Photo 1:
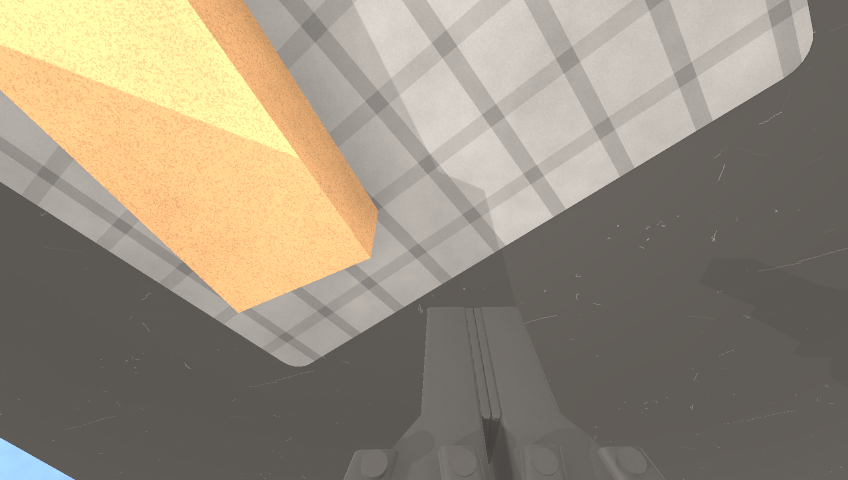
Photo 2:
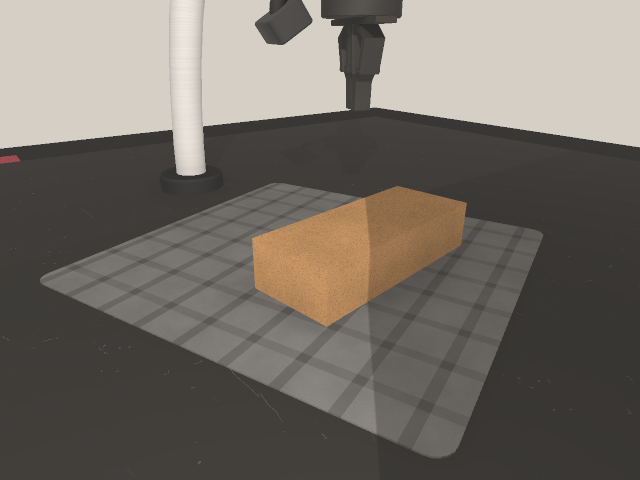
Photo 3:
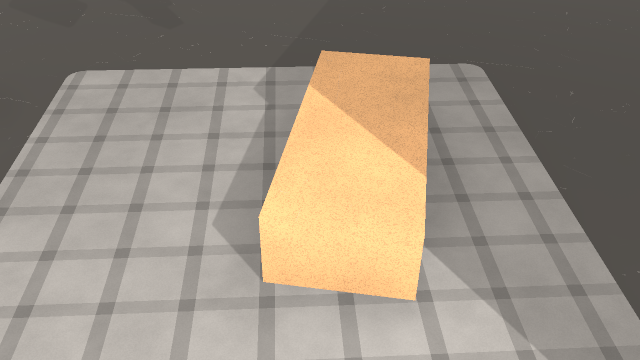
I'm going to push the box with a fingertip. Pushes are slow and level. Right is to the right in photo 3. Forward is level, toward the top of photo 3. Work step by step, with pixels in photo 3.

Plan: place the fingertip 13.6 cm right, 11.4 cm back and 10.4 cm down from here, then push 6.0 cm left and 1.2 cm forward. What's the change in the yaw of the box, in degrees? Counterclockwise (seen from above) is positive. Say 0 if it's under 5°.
Center of mass: (359, 152)
Path: (452, 161) to (358, 150)
Looking along the push, its line passes 0.1 cm right of the center of mass.
That leaves almost no lever to turn it.
Answer: 0
